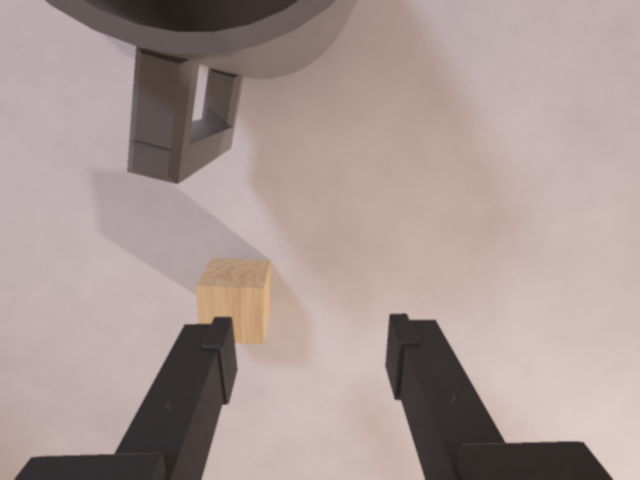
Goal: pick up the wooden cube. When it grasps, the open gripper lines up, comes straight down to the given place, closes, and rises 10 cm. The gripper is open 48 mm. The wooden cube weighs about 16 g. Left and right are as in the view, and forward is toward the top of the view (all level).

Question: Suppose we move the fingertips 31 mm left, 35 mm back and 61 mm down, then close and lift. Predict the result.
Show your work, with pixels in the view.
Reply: Open fingertips: [202, 326] and [297, 324]
Their height above the table: 17 mm
Way in: clear.
The fingers overlap it by 13 mm from their tips.
Width at the pads: 30 mm
Once gripped, the pads press on it head-on.
Weight: about 16 g
Center of mass: [236, 299], 12 mm horizontally from the middle of where it's gripped
The pads can hold that.
Answer: It's held firmly, and lifts cleanly.
